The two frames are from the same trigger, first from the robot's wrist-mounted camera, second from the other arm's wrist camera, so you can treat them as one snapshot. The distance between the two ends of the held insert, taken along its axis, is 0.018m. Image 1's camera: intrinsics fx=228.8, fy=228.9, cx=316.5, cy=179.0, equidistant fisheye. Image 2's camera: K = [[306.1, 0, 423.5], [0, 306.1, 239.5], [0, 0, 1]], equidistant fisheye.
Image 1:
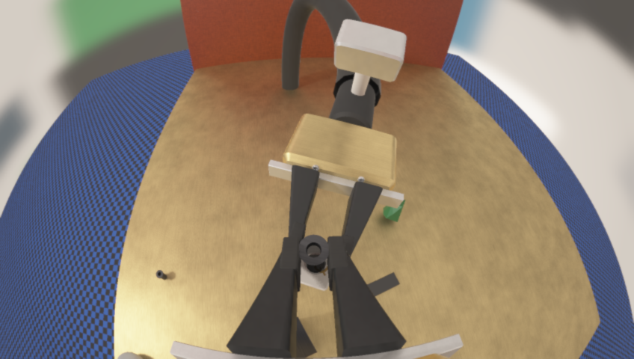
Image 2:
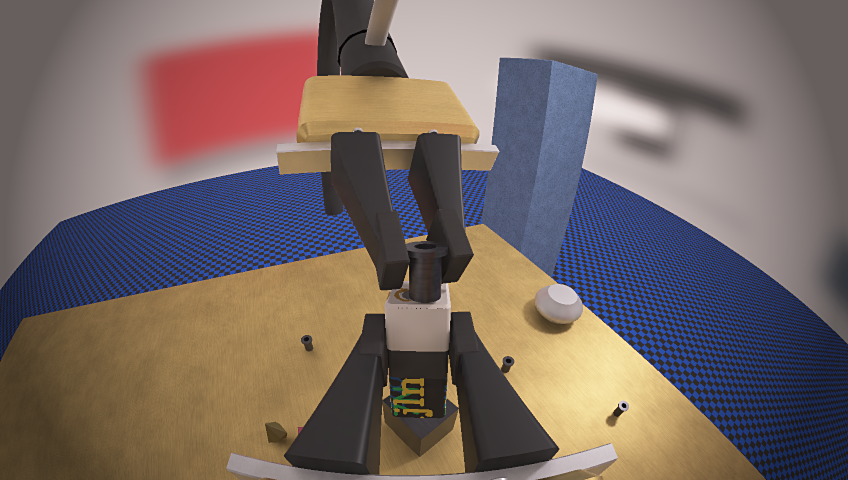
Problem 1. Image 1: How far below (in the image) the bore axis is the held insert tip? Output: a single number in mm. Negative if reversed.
-6
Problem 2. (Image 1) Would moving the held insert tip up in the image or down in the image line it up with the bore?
Down
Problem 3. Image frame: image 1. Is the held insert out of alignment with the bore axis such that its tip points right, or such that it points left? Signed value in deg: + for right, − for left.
0
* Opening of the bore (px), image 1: x=315, y=263
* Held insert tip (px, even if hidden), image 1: x=313, y=252
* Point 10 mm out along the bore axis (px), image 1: x=315, y=262
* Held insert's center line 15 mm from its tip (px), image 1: x=313, y=250
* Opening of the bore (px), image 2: x=417, y=293
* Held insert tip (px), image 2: x=425, y=296
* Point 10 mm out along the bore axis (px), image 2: x=417, y=267
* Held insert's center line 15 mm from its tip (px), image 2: x=425, y=254
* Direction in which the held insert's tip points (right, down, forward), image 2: [0.00, 0.97, 0.23]
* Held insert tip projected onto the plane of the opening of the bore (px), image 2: x=425, y=299
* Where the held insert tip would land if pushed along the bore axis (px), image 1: x=313, y=252
